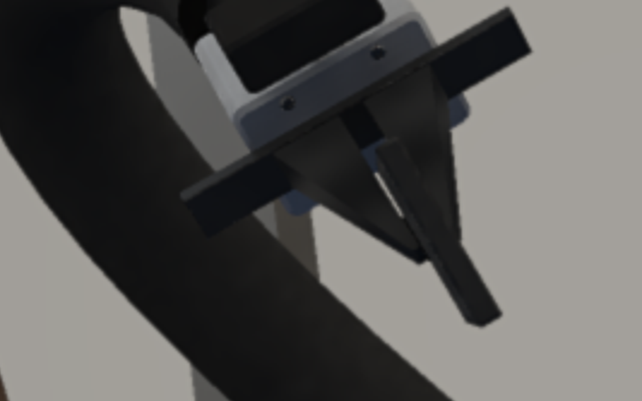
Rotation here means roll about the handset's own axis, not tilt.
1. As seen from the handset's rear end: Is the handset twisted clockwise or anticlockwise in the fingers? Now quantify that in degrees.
0°
